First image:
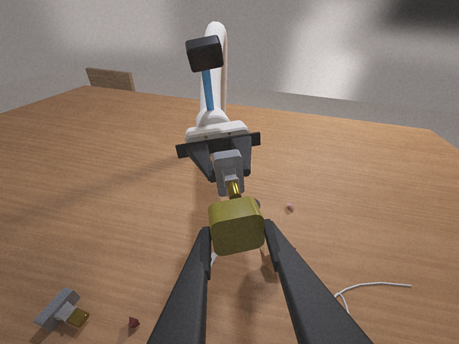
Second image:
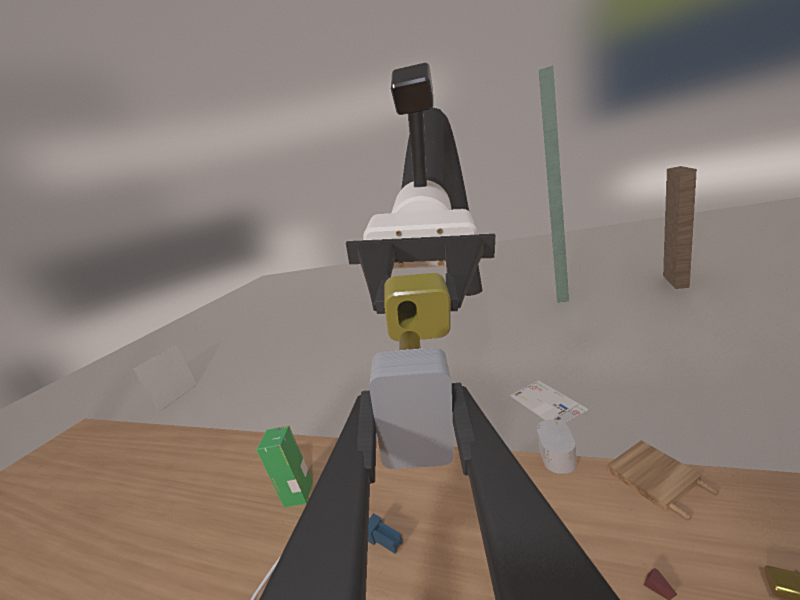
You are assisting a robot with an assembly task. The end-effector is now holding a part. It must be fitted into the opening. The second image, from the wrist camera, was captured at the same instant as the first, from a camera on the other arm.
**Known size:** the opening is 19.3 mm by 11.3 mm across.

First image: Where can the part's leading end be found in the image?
(236, 201)
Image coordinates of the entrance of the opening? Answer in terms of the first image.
(240, 211)
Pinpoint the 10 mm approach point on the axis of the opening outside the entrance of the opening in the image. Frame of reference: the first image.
(237, 204)
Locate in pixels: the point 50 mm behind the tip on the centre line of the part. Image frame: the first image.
(228, 172)
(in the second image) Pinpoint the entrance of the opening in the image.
(407, 315)
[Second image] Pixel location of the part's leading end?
(410, 345)
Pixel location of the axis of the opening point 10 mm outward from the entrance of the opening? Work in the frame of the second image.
(408, 324)
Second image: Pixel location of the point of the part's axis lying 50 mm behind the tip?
(413, 414)
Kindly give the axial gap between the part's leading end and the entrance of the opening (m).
0.0209 m
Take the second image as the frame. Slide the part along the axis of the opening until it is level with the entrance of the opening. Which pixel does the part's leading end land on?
(407, 323)
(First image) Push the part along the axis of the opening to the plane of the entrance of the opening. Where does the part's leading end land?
(241, 217)
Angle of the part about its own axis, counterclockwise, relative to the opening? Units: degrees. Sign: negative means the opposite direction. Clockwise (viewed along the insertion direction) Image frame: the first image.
0
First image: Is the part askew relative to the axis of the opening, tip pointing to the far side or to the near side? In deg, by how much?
far side, 3°
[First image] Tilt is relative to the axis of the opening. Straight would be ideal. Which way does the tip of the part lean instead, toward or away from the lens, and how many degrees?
Away from the lens, 3°
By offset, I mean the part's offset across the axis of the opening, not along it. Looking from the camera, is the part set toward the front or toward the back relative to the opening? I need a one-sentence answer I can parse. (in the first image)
It is set toward the back.
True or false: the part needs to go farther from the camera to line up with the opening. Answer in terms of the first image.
False
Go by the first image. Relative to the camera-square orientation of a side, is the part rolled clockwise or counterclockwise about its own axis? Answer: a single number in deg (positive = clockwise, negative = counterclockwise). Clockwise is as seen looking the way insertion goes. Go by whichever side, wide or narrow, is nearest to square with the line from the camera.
-7
